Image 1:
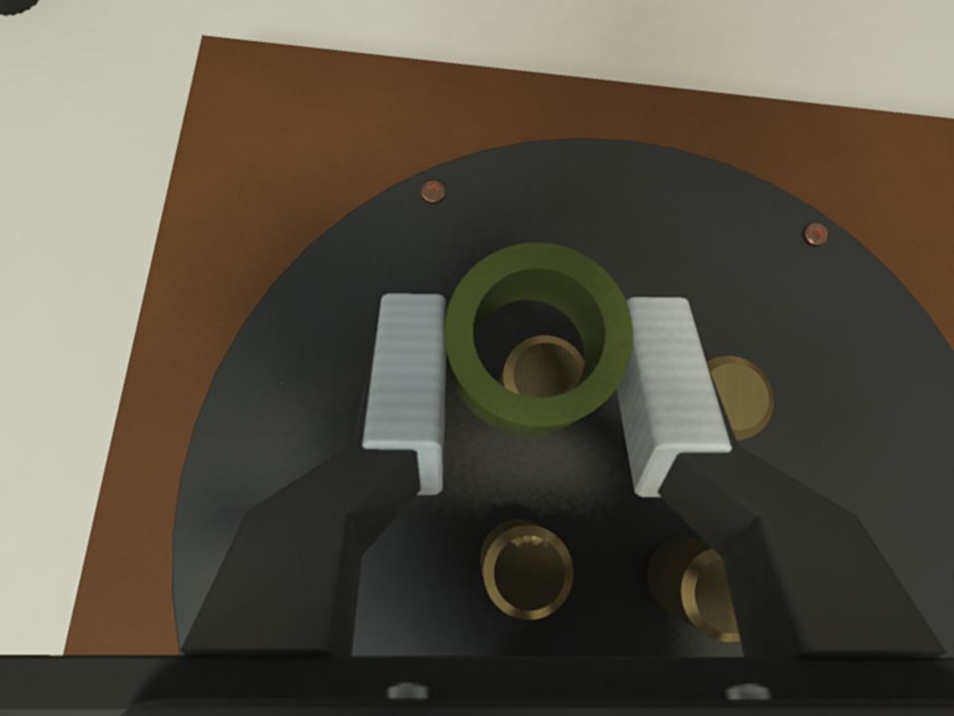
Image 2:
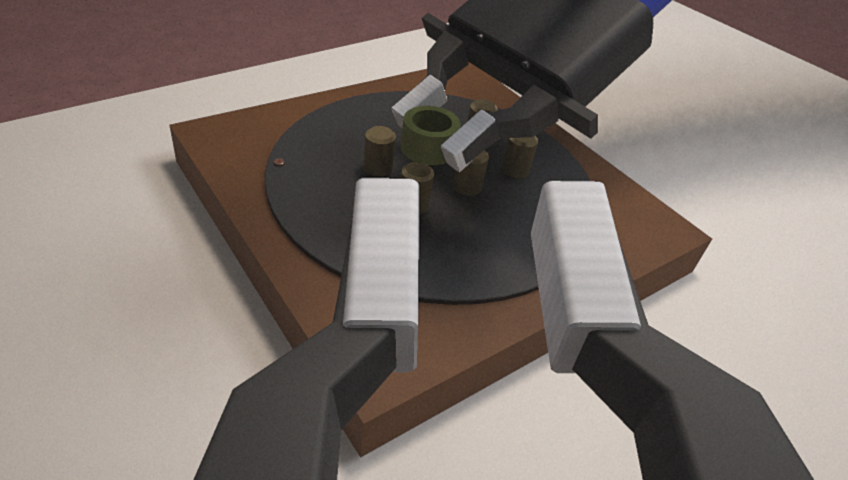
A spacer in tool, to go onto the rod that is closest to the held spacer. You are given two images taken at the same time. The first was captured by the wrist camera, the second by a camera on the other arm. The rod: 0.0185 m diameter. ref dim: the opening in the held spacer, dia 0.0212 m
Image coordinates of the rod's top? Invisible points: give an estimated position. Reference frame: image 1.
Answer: [546, 375]

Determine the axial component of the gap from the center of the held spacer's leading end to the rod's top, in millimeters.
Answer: 17.8 mm

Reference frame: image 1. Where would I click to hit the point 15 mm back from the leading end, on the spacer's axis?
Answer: [537, 335]

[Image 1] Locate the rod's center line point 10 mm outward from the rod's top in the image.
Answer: [553, 366]

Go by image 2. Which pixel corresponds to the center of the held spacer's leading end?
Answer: [428, 148]

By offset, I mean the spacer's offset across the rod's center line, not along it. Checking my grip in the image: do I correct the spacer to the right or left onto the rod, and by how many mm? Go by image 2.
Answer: Left, 3.6 mm

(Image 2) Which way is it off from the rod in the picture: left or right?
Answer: Right

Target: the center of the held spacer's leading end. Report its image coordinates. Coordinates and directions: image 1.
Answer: [528, 354]

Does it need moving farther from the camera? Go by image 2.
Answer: Yes.

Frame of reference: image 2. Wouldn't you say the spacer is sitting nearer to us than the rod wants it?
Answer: Yes

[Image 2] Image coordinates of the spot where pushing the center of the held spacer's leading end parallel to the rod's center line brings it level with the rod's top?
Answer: [424, 175]

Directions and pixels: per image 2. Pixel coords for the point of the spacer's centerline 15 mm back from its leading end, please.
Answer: [431, 125]

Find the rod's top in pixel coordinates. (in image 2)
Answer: [418, 169]

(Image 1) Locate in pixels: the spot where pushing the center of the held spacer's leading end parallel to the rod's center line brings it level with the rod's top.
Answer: [519, 371]

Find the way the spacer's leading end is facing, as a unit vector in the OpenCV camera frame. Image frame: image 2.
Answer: [-0.12, 0.73, 0.68]

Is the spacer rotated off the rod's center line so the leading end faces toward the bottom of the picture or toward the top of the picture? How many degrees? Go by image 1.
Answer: 0°

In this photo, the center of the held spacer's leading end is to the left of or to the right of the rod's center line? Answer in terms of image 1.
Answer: Left

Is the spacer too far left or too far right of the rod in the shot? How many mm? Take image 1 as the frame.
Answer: Left, 5.8 mm
